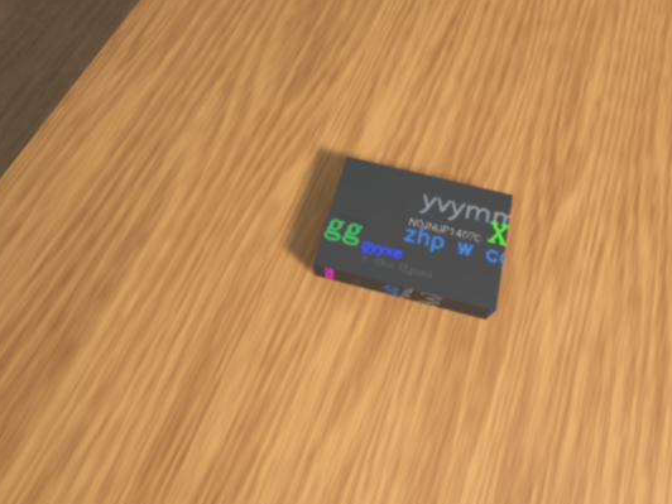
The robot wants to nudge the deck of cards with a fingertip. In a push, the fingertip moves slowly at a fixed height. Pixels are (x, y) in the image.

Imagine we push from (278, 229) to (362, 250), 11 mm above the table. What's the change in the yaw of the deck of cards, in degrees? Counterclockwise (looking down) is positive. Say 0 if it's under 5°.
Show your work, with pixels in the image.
In the image, it goes mostly right.
The center of mass is at (414, 235).
The push's line passes below the center of mass.
Pushing right, below the center of mass, turns it counterclockwise.
Answer: 8
